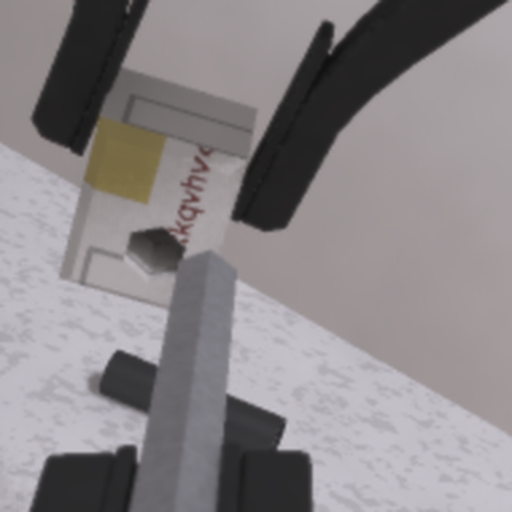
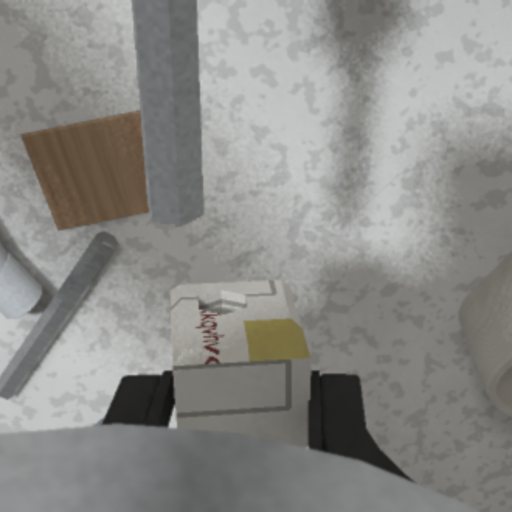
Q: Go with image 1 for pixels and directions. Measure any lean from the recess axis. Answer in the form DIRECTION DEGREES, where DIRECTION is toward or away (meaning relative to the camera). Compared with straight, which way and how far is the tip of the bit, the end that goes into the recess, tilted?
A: away 13
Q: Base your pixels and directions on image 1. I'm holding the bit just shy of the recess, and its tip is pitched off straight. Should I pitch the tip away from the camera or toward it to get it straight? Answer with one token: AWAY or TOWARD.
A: TOWARD
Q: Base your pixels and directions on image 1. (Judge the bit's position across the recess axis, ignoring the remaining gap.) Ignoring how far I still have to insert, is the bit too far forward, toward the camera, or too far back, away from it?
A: It's too far forward.
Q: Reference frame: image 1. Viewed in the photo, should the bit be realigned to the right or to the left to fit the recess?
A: Left
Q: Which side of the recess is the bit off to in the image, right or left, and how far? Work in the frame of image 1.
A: Right, 6.4 mm
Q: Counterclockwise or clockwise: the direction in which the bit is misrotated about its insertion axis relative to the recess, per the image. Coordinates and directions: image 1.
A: counterclockwise
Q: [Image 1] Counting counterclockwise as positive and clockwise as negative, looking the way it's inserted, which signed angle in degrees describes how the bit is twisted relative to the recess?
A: 7°
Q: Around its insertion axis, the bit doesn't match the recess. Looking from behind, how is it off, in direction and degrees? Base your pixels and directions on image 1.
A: Counter-clockwise by 7°
